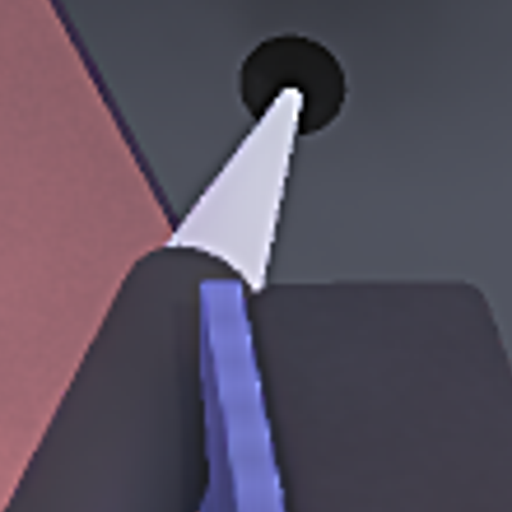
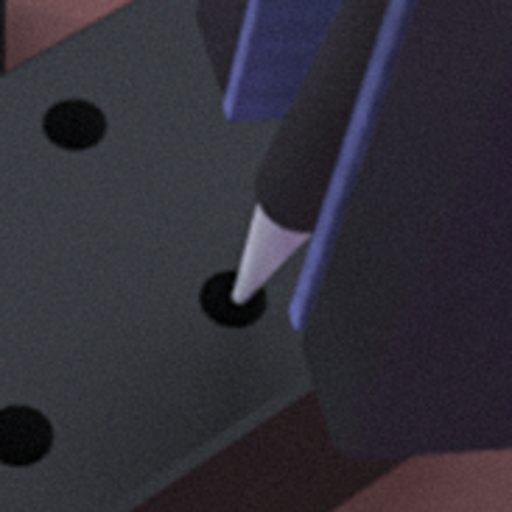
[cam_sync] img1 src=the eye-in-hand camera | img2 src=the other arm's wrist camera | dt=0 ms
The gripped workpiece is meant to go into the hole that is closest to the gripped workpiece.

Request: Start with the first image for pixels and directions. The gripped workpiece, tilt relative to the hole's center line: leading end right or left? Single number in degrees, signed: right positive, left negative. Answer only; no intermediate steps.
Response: 11
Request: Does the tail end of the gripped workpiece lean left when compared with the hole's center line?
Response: yes
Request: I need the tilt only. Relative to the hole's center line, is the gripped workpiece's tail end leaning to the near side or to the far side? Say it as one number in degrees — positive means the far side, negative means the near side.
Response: 3
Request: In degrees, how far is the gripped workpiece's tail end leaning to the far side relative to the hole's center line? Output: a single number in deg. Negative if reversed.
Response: 3
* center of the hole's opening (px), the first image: (292, 85)
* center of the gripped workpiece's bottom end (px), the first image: (291, 96)
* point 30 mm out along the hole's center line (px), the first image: (278, 403)
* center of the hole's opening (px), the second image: (233, 299)
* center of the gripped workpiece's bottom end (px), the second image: (239, 296)
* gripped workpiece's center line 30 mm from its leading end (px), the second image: (331, 135)
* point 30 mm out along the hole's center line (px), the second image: (286, 68)
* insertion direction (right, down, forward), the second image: [0.00, 0.43, 0.90]
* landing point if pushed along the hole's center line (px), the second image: (239, 298)
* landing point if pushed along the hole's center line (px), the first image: (291, 94)
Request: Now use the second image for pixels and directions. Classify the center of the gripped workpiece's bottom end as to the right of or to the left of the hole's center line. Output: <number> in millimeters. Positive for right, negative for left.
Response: 0.5
